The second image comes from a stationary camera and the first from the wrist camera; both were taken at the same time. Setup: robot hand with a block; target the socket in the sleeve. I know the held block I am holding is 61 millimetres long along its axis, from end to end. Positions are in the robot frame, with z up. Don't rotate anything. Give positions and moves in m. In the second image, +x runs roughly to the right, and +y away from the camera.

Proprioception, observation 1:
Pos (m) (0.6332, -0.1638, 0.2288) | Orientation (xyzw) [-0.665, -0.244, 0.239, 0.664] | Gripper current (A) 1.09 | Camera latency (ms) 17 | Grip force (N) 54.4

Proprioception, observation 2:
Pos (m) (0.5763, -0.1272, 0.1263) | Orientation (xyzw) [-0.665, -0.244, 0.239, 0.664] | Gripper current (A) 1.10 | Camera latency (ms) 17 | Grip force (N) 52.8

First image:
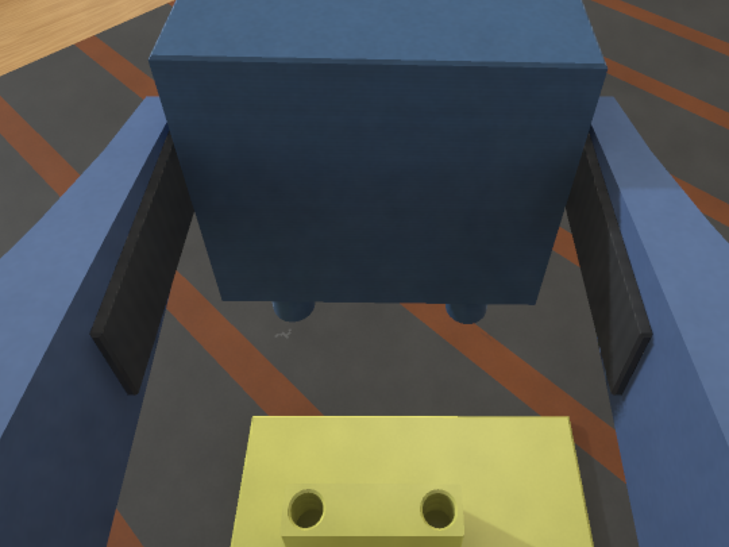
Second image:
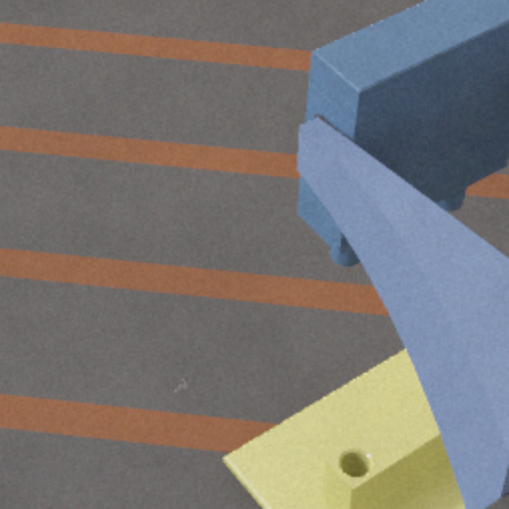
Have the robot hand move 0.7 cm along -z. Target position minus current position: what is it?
(0.0000, 0.0000, -0.0070)
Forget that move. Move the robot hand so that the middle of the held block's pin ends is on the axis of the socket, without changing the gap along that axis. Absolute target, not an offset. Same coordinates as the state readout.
(0.5835, -0.1398, 0.1263)
